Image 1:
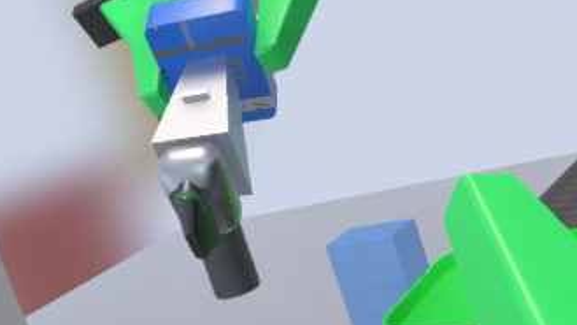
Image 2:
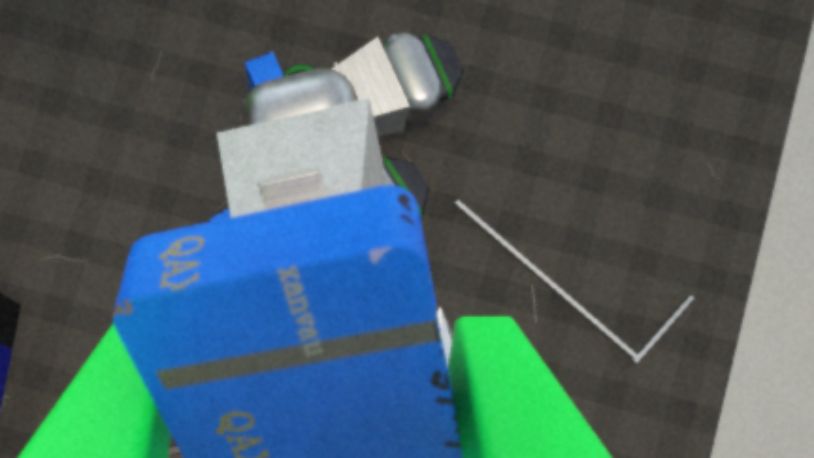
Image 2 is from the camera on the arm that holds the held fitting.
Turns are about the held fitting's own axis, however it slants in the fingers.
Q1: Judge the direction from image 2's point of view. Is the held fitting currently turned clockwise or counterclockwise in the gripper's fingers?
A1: Counterclockwise
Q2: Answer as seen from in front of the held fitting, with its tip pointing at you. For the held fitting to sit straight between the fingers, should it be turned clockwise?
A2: No
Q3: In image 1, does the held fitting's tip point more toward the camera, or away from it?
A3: Toward
